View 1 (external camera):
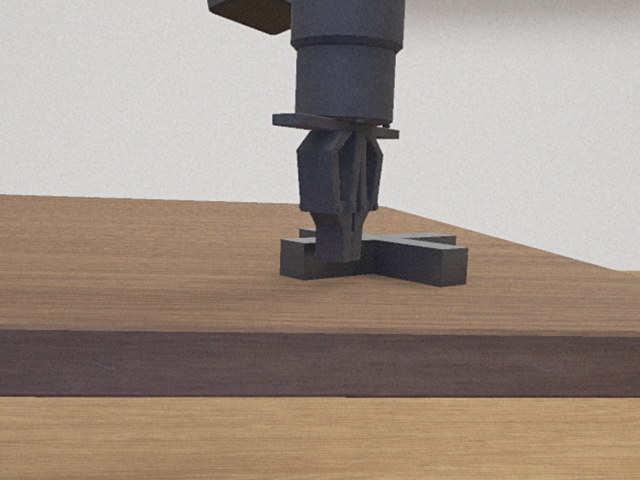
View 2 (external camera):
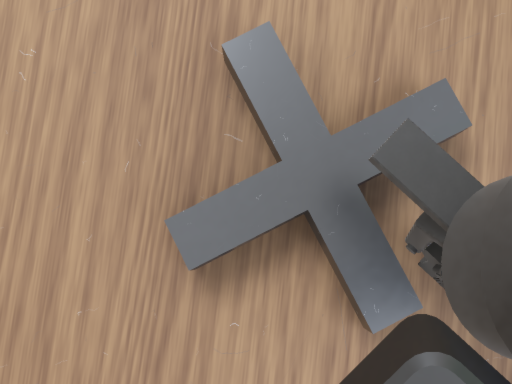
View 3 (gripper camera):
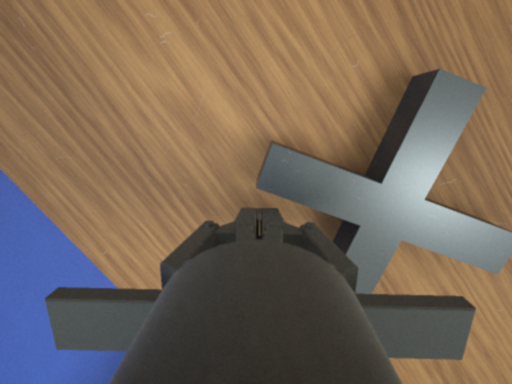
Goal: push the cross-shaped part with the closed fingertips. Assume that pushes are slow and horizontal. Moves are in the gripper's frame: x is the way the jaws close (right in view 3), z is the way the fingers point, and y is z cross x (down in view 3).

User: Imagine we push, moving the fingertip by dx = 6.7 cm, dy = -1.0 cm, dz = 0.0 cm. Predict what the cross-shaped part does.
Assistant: It slides along with almost no turn.

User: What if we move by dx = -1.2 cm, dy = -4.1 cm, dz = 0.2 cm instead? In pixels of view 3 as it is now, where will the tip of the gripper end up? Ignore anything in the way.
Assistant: (236, 146)
